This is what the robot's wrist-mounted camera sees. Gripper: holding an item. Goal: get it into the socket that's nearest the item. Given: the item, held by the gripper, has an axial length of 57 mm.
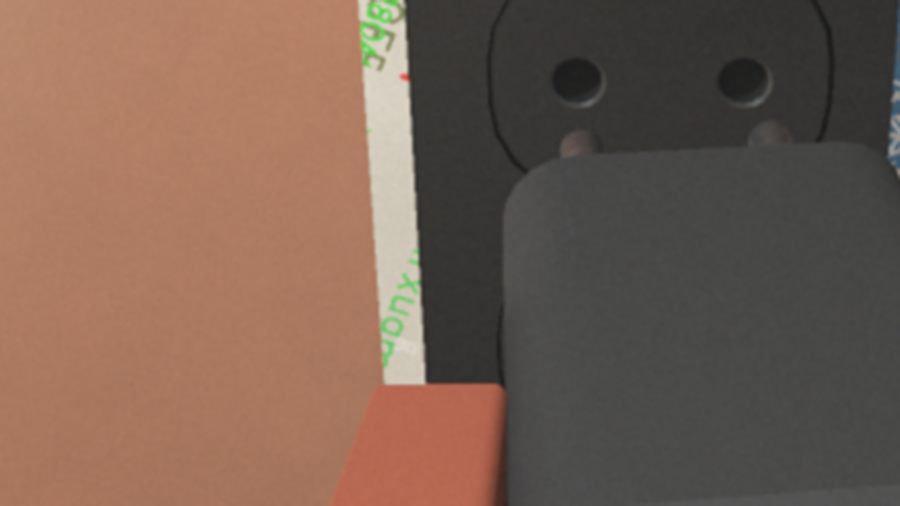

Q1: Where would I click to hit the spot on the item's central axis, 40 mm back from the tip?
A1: (752, 445)
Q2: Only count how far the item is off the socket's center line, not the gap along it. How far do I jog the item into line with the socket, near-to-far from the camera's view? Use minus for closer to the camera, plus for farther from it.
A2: +2 mm
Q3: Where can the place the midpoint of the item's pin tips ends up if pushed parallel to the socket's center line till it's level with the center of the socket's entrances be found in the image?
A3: (669, 68)
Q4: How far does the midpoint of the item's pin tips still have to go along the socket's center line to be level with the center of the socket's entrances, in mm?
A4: 17 mm
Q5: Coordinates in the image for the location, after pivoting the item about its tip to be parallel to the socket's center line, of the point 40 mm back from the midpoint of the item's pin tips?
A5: (699, 420)
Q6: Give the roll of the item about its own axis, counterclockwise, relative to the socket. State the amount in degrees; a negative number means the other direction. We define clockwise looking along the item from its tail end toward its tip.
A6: 0.0
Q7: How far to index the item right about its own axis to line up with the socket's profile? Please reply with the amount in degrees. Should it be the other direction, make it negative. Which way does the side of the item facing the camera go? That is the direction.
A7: 0.0
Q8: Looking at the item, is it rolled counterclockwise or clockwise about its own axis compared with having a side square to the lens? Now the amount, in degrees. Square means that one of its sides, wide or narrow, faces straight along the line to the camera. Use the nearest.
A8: clockwise, 13.2°
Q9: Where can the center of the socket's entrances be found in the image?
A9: (660, 82)
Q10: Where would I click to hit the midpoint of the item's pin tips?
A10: (675, 141)
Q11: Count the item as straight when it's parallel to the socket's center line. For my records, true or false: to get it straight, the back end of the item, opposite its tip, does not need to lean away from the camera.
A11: True
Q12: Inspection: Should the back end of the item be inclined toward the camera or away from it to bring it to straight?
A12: The back end should be inclined 3.8° toward the camera.
